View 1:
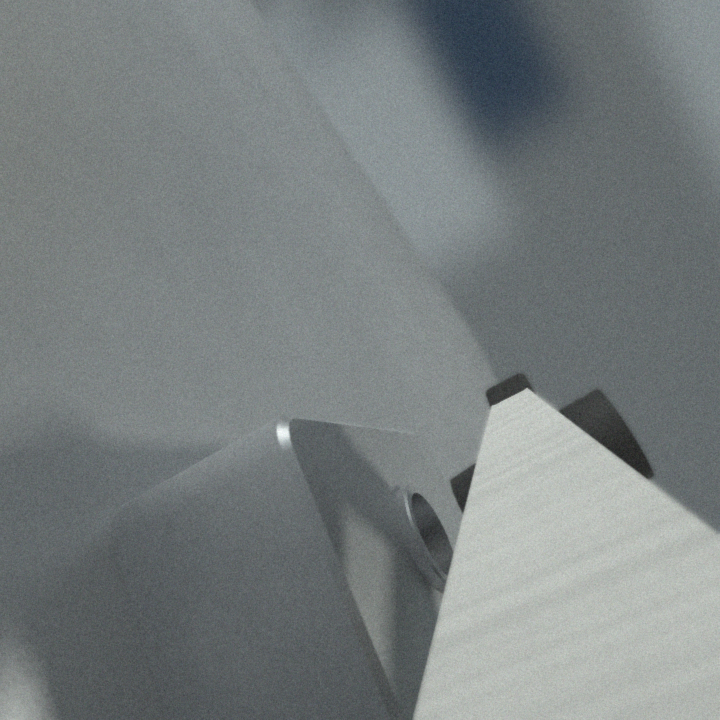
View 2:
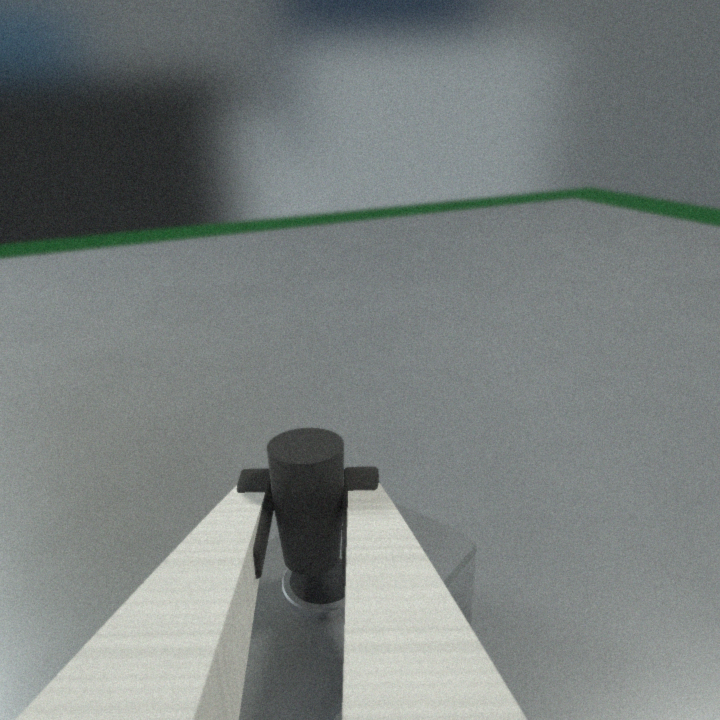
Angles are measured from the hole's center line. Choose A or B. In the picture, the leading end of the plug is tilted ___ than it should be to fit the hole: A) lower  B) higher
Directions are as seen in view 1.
A
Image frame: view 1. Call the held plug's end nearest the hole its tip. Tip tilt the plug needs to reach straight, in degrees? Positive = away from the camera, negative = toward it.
+3°
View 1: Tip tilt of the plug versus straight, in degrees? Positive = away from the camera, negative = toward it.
-3°
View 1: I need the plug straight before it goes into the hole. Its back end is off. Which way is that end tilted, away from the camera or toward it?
Away from the camera.
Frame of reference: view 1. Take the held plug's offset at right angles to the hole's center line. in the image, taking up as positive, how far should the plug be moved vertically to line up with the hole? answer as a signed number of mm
-0.8 mm
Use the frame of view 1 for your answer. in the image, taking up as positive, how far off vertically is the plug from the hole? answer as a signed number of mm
+0.8 mm
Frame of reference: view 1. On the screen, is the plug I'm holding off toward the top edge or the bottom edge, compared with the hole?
top
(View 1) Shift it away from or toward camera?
Away
